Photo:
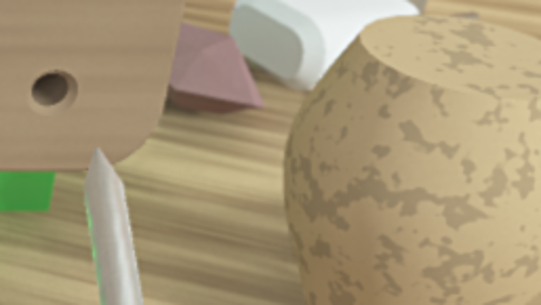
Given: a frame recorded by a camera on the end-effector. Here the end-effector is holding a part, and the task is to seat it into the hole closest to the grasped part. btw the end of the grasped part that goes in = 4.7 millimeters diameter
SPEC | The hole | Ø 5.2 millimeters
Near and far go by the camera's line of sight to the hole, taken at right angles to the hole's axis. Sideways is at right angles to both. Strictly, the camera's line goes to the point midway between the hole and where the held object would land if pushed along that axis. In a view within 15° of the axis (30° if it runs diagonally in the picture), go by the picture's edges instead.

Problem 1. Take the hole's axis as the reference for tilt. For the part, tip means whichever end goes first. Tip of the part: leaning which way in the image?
Right

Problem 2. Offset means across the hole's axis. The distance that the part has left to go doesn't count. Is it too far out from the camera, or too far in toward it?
Too far out from the camera, 1.2 mm.

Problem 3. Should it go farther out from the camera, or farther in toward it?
Farther in toward the camera, 1.2 mm.

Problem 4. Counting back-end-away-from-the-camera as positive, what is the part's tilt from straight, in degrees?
4 degrees

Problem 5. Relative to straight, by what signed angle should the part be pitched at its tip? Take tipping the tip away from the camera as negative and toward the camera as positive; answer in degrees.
-4°

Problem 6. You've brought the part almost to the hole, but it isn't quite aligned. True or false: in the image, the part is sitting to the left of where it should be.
False
